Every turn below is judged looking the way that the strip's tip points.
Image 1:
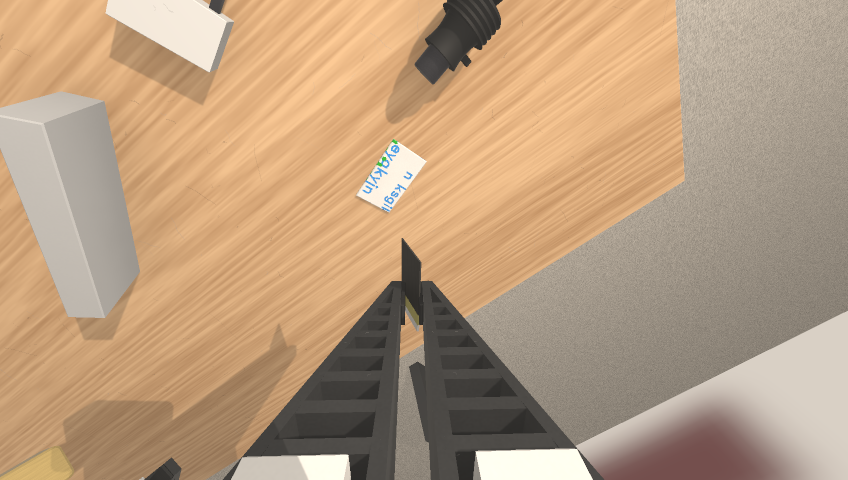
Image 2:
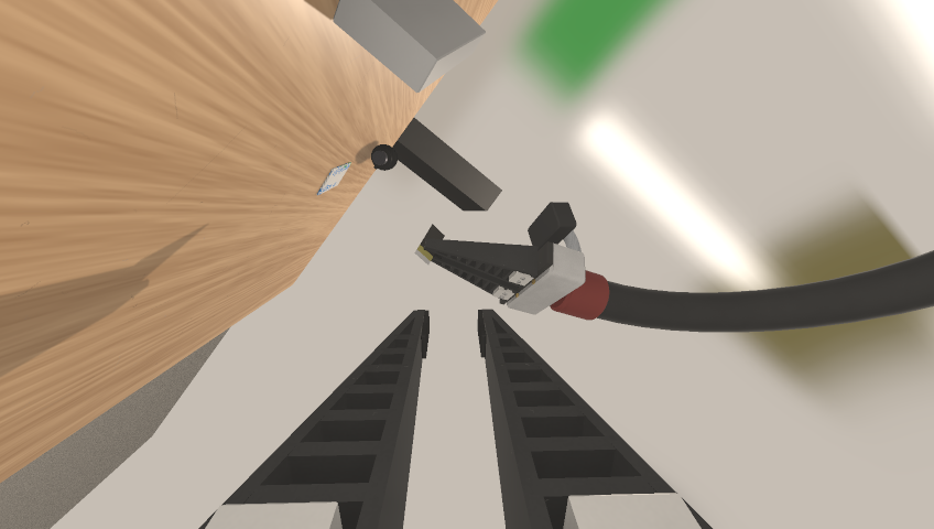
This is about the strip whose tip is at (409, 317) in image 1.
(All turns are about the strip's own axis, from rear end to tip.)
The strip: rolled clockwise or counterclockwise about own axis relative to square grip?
Counterclockwise
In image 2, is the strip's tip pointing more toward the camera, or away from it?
Toward
